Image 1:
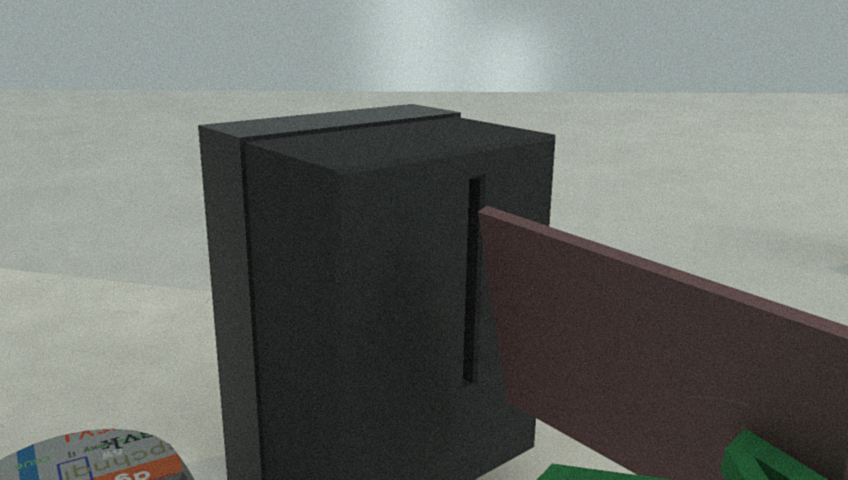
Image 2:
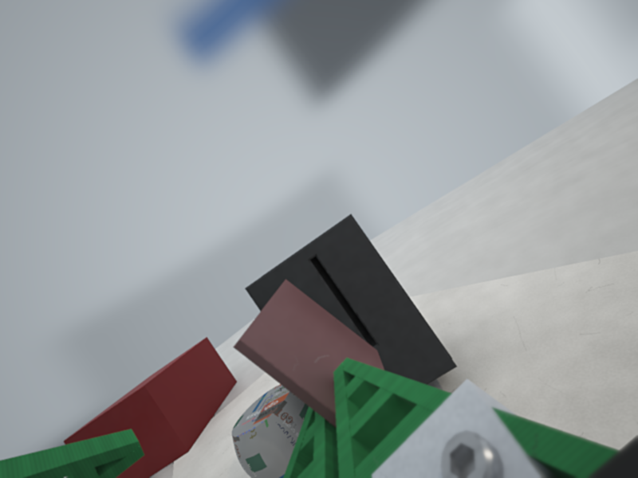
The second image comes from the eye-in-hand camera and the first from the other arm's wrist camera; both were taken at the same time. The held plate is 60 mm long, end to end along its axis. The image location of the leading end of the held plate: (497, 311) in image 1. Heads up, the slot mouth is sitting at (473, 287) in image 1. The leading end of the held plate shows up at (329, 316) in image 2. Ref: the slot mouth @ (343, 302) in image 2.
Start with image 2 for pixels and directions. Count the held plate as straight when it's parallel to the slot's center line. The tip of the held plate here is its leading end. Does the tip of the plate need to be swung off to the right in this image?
Yes.

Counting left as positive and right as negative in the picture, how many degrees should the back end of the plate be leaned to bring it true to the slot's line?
4°

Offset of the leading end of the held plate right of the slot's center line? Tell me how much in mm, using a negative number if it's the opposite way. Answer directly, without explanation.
-4.9

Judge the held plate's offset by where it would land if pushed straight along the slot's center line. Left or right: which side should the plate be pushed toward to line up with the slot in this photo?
right

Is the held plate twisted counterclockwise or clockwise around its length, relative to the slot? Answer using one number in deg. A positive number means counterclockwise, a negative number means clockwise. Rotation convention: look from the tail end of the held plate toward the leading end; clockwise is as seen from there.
17

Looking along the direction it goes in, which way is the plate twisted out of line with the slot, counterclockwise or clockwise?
It's twisted 17° counterclockwise out of line.

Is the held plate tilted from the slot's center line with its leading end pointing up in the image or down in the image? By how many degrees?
up, 1 degree

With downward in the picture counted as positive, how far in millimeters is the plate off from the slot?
+2.8 mm

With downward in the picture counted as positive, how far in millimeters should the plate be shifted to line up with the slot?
-2.8 mm

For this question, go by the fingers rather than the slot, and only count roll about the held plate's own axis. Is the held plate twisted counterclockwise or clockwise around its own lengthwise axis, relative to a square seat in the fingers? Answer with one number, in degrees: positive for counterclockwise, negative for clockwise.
0
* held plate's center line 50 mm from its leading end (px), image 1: (770, 436)
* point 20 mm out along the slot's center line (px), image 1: (550, 319)
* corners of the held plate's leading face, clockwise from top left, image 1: (477, 211), (486, 205), (513, 395), (506, 401)
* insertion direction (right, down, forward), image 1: [-0.65, -0.24, 0.72]
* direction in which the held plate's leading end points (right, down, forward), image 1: [-0.69, -0.28, 0.67]
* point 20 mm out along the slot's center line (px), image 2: (341, 316)
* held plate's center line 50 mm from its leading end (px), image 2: (329, 387)
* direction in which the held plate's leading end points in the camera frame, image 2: [0.05, -0.06, 1.00]
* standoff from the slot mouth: 12.0 mm
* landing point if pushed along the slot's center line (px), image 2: (331, 308)
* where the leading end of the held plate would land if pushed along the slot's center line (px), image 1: (452, 292)

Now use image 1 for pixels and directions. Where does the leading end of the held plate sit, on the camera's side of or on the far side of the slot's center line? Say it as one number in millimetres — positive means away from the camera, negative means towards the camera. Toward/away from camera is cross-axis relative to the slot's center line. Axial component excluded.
-5.1

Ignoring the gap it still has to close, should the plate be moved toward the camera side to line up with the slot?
No
